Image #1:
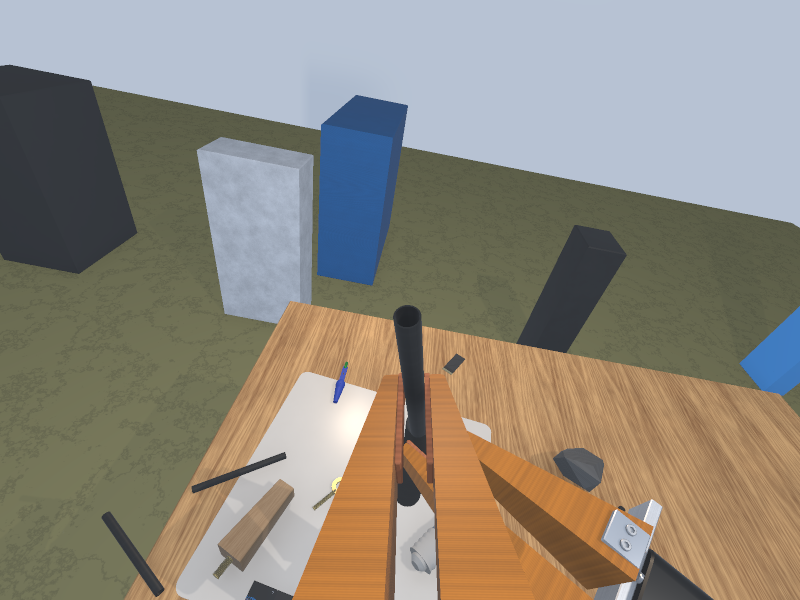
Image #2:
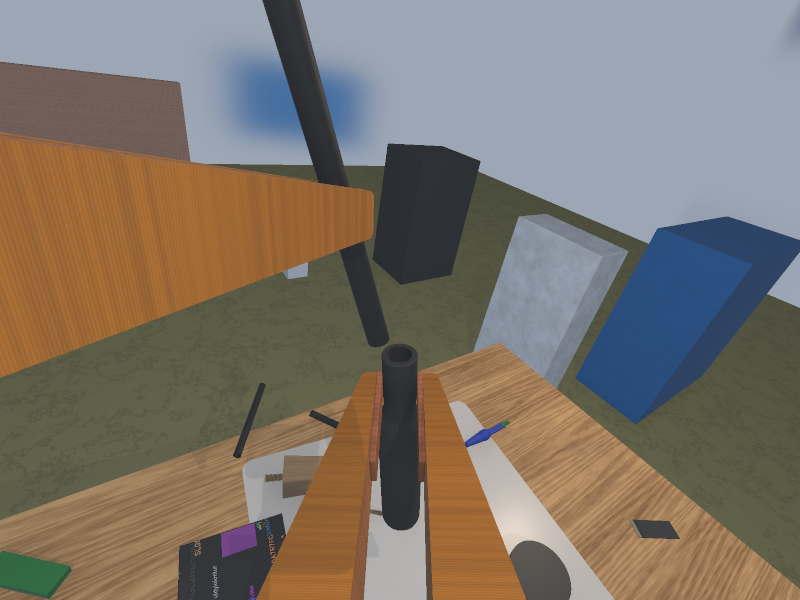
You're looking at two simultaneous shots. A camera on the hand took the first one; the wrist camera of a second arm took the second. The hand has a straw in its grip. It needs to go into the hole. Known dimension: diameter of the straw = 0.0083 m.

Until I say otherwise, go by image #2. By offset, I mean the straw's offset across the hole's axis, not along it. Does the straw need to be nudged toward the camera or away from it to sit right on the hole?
Away from it
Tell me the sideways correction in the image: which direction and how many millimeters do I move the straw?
Right, 8 mm
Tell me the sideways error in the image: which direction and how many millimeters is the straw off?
Left, 8 mm
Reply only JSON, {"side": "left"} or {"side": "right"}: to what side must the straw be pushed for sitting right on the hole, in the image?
{"side": "right"}
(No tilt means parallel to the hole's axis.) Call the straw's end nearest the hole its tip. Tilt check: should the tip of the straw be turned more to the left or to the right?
left
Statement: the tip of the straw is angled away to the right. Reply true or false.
true
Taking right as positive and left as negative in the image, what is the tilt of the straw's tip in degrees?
11°
